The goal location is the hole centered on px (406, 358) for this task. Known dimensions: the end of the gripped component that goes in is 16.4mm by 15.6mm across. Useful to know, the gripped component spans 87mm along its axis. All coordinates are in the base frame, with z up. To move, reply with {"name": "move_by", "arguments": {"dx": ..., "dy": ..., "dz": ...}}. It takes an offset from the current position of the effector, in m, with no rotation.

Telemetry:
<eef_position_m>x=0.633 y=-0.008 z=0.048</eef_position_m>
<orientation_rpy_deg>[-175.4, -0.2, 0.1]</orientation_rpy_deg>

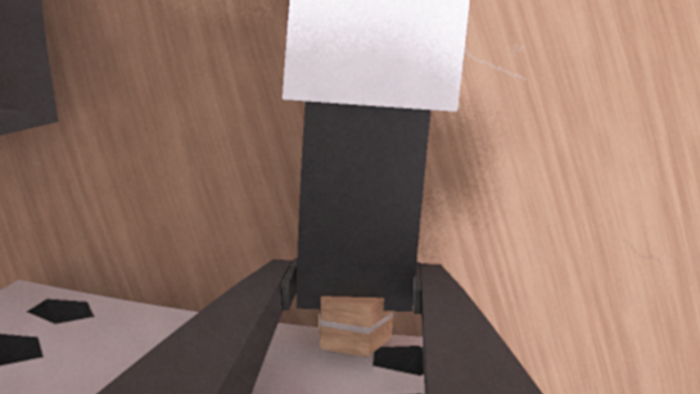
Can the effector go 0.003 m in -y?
{"name": "move_by", "arguments": {"dx": 0.000, "dy": -0.003, "dz": 0.000}}

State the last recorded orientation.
[-175.4, -0.2, 0.1]
